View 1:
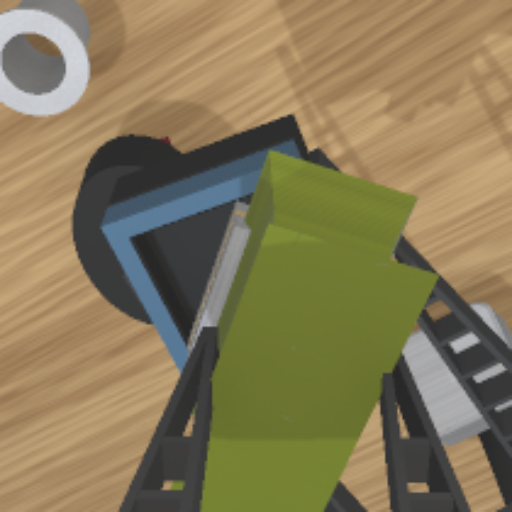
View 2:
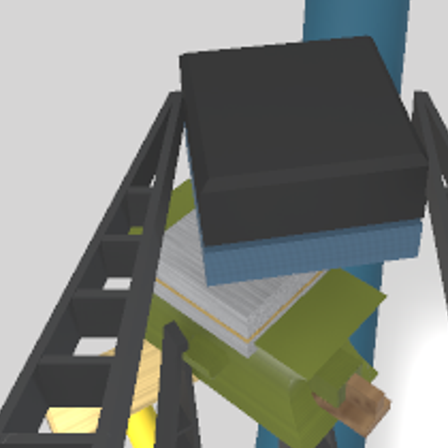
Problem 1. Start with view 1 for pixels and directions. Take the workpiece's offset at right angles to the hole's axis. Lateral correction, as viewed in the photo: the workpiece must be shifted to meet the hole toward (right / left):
Left
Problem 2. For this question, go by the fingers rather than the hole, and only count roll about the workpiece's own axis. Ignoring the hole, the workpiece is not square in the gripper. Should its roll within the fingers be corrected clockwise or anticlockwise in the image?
Anticlockwise
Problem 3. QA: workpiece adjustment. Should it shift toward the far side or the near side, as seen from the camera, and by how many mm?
Far side, 4 mm
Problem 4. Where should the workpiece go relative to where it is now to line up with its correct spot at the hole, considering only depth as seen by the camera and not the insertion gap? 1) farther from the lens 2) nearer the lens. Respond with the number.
1
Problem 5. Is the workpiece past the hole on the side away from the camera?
No
